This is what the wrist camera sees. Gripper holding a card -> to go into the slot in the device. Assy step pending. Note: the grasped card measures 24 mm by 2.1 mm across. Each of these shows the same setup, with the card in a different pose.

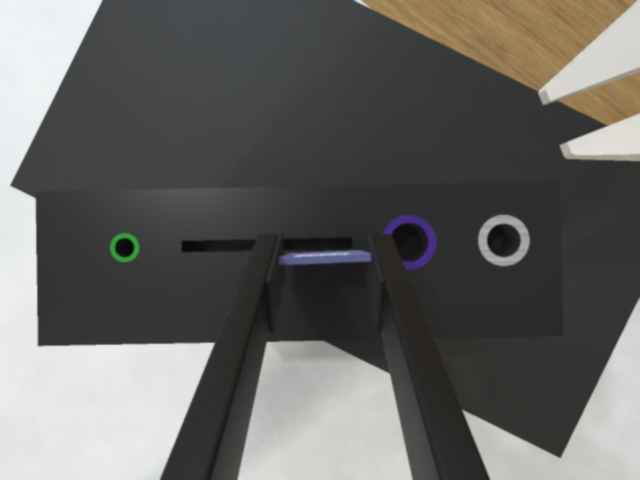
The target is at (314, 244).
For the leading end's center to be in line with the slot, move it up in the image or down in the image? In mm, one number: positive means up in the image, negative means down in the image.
4
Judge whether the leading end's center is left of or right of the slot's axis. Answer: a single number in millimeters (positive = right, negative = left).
4
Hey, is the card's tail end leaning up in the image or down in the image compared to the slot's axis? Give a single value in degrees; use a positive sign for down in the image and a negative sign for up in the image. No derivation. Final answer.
0
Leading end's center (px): (324, 254)
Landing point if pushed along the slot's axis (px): (324, 254)
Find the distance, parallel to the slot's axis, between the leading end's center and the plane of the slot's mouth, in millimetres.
Unclear from nearly end-on: probably 0 to 11 mm. A look from the side would help.

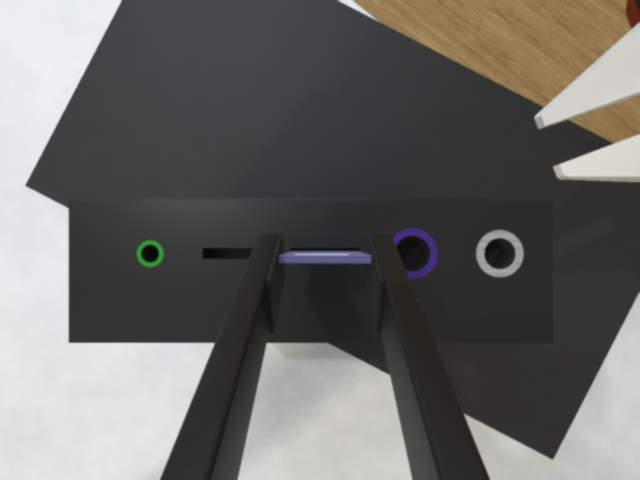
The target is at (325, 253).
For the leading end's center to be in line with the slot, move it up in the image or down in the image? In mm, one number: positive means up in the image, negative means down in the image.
0
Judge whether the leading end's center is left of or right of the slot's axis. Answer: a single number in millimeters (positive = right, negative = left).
0
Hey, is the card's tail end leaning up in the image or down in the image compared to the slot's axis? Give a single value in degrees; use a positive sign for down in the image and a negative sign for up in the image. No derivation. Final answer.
0
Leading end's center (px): (325, 254)
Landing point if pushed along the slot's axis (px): (325, 253)
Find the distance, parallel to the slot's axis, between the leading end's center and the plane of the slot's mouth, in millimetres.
Unclear from nearly end-on: probably 8 to 23 mm. A look from the side would help.

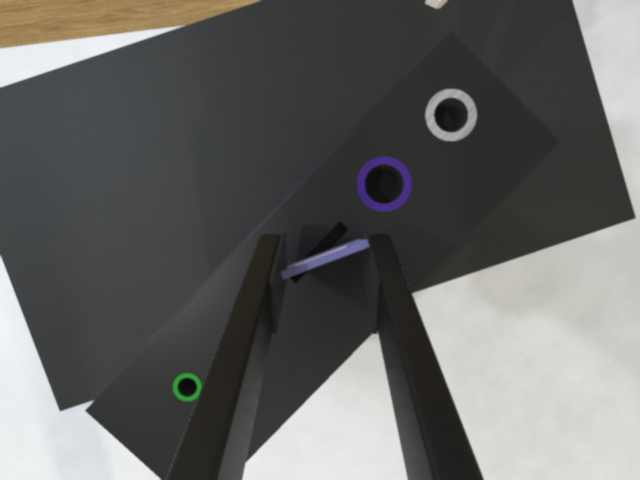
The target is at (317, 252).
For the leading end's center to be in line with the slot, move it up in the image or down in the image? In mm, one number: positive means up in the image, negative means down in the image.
1
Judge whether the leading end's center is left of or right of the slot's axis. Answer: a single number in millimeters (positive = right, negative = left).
2
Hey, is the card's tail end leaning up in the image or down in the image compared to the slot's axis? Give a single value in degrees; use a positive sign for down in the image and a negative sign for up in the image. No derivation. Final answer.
-3
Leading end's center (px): (325, 254)
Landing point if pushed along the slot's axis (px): (325, 254)
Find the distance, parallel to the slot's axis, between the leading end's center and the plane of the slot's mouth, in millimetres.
Unclear from nearly end-on: probably 0 to 11 mm. A look from the side would help.

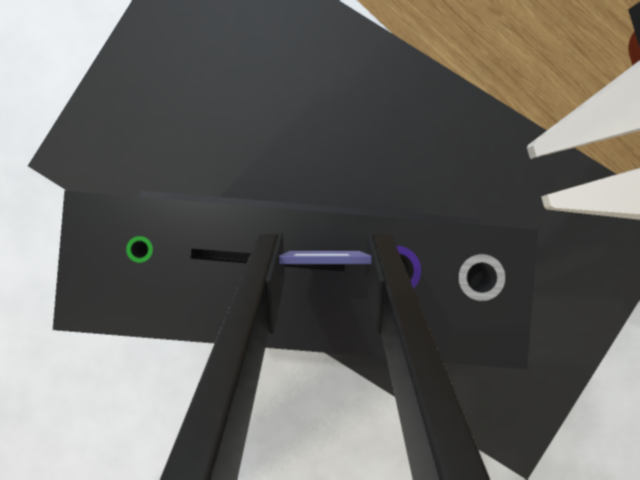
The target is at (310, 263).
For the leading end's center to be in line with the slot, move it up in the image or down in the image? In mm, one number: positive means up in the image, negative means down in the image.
-4
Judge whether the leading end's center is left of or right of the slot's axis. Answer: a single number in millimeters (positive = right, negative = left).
5
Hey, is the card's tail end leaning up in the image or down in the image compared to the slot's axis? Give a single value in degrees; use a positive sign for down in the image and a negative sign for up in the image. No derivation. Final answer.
1
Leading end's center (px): (324, 254)
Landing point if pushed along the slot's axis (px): (324, 252)
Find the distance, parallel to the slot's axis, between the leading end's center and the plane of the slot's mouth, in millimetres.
Unclear from nearly end-on: probably 10 to 26 mm. A look from the side would help.

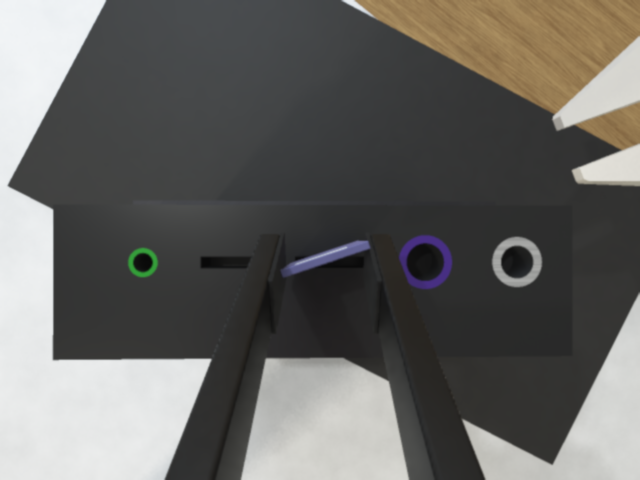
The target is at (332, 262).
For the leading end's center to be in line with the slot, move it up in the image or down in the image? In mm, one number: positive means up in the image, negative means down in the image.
-3
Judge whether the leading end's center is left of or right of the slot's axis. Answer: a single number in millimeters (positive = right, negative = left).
-3
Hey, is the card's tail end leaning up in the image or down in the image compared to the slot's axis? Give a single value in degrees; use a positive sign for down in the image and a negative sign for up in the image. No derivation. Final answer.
0
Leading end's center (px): (325, 254)
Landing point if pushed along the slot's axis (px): (325, 254)
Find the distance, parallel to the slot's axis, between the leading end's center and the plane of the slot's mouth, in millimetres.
Unclear from nearly end-on: probably 0 to 13 mm. A look from the side would help.

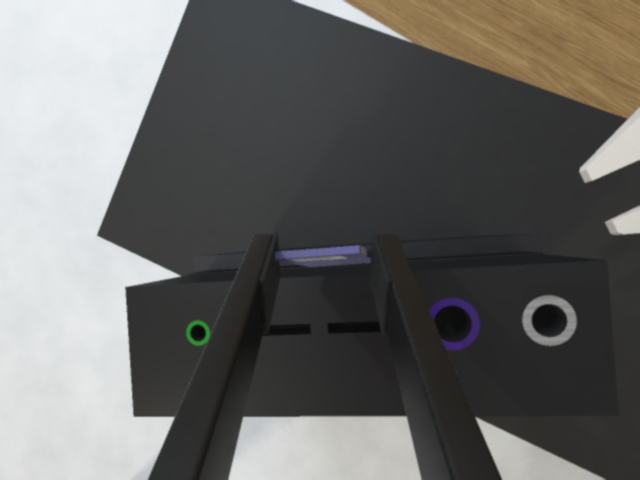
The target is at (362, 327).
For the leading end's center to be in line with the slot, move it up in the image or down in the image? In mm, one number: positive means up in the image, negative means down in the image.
-25
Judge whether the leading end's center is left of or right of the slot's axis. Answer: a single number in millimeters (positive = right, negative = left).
-6
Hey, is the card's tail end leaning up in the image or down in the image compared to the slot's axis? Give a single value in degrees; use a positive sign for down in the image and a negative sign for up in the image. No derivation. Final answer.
-7
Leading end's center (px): (343, 261)
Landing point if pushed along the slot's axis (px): (346, 259)
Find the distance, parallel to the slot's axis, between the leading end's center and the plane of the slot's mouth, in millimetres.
Unclear from nearly end-on: probably 10 to 25 mm. A look from the side would help.

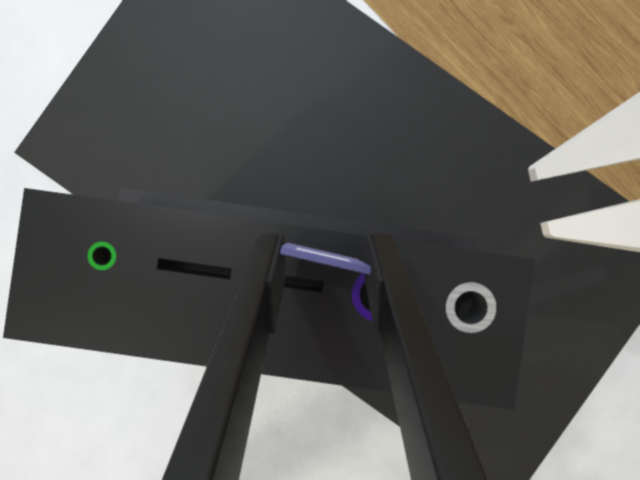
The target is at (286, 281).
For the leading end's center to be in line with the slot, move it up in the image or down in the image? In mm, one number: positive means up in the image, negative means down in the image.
-10
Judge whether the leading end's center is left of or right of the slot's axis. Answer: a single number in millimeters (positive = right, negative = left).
12
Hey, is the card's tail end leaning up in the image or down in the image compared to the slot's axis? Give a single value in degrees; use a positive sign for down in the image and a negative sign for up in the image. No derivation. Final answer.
1
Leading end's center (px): (321, 253)
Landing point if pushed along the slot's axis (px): (321, 253)
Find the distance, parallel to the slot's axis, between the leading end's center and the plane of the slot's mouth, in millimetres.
Unclear from nearly end-on: probably 0 to 14 mm. A look from the side would help.
